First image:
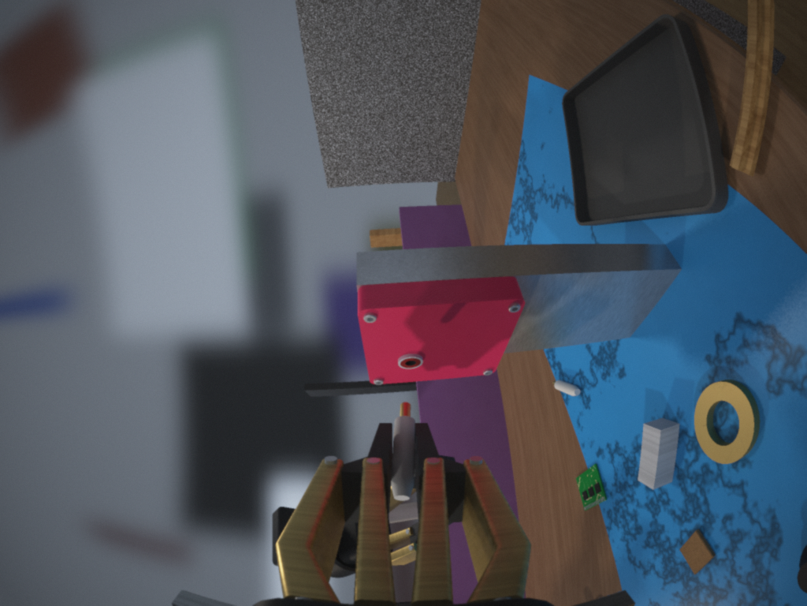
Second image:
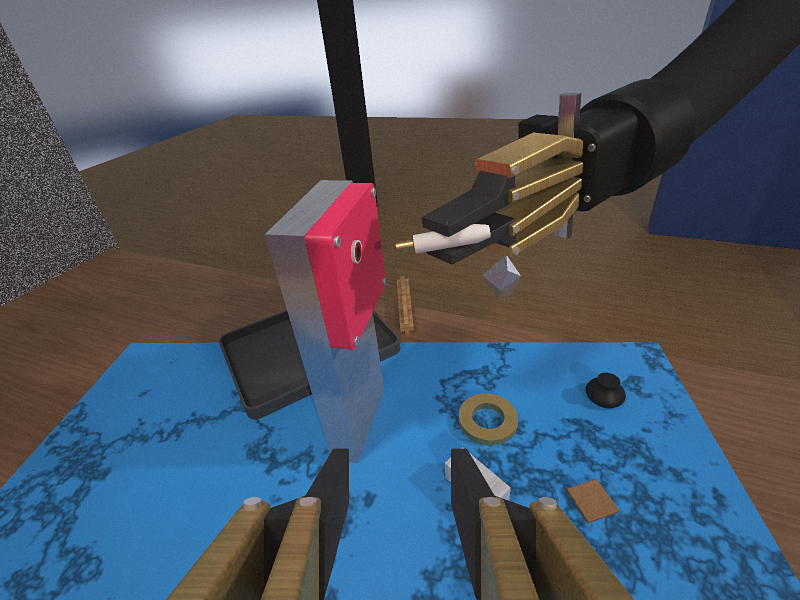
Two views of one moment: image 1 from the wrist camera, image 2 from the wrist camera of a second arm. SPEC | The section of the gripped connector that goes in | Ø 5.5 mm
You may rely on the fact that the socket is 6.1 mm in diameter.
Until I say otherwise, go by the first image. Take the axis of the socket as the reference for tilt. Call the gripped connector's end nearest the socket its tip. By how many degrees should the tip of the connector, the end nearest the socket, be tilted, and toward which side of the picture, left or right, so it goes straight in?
6° to the left

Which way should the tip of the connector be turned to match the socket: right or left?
Left

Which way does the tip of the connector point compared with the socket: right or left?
Right

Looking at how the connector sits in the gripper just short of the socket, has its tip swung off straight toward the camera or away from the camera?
Its tip has swung 14° away from the camera.

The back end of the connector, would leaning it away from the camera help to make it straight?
Yes

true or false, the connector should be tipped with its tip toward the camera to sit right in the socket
true

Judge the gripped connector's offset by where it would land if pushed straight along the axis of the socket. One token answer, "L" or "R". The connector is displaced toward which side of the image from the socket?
L

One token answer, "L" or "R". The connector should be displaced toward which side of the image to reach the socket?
R
